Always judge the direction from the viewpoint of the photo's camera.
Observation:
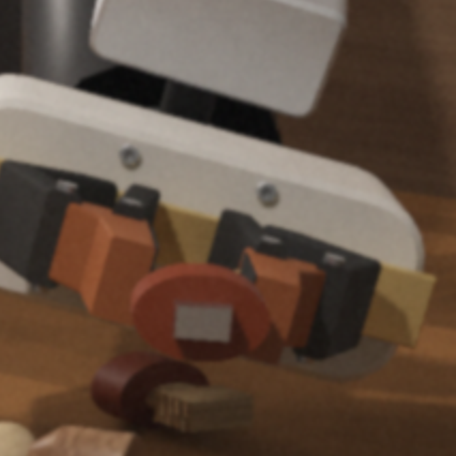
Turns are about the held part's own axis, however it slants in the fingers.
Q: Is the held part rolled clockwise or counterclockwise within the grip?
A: counterclockwise
